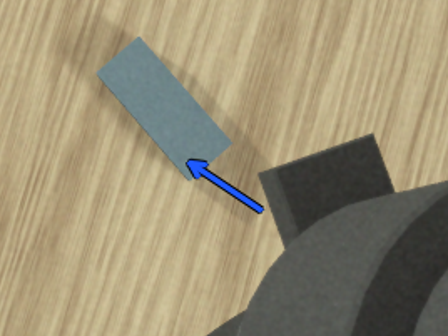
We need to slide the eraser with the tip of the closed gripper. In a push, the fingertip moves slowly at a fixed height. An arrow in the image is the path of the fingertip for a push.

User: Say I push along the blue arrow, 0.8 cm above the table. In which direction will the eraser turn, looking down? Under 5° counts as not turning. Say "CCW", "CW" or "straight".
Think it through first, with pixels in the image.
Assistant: The push goes from [260, 209] to [190, 162].
In the image, it goes mostly left.
The center of mass is at [163, 109].
The push's line passes below the center of mass.
Pushing left, below the center of mass, turns it clockwise.
Answer: CW
